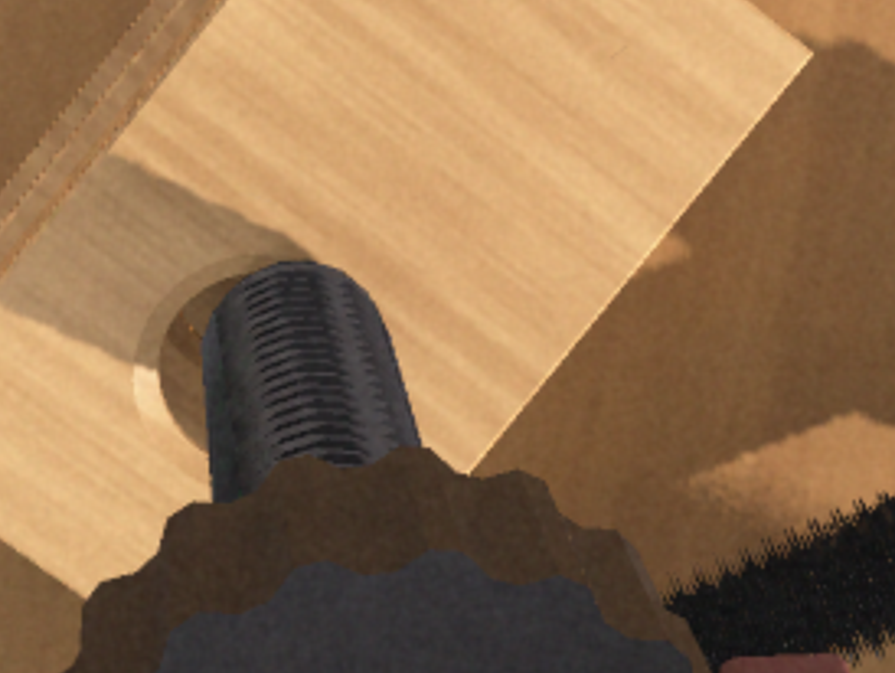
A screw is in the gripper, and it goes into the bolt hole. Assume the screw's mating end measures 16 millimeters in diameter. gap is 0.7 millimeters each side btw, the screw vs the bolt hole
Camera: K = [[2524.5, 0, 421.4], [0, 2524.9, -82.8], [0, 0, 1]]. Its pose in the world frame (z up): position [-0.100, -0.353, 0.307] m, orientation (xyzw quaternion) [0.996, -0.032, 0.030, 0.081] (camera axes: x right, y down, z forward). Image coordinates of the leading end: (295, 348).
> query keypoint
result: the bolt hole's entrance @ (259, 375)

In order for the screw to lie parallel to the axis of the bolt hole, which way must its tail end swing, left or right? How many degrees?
3° left

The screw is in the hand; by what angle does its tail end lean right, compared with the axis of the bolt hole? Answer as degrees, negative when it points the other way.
3

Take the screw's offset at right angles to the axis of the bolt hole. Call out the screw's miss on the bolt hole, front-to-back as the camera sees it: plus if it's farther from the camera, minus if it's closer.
-3.1 mm

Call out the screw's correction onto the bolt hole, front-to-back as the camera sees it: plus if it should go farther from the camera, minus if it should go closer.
+3.1 mm

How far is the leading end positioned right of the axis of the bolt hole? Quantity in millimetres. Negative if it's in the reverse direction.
3.1

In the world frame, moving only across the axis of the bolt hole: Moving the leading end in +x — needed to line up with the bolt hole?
no

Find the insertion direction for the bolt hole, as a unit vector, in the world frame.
[0.00, 0.00, -1.00]

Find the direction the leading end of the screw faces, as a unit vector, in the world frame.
[-0.05, 0.00, -1.00]

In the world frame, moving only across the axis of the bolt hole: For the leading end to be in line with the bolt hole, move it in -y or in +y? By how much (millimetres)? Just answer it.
2.9 mm -y
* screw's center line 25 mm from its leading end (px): (316, 458)
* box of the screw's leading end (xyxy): [208, 265, 381, 431]
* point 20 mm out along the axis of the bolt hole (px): (260, 463)
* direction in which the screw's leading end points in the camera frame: [-0.11, -0.16, 0.98]
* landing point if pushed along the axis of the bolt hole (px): (295, 339)
